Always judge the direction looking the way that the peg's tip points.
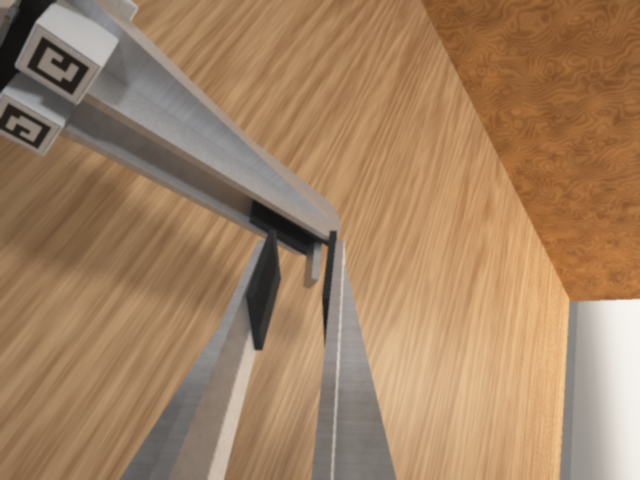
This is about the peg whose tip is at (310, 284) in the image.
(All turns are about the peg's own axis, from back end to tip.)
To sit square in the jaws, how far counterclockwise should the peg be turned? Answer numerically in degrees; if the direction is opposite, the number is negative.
18

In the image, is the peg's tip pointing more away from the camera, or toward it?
Toward

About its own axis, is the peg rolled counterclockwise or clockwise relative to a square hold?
Clockwise
